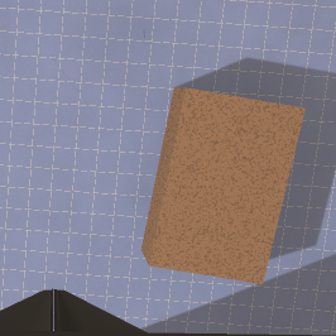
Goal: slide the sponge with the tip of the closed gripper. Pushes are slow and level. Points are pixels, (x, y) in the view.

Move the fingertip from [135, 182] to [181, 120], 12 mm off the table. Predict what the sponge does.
It slides, and turns clockwise by about 15° (seen from above).

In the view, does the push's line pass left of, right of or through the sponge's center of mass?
Left of it

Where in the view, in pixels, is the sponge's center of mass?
[217, 184]

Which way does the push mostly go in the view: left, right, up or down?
up
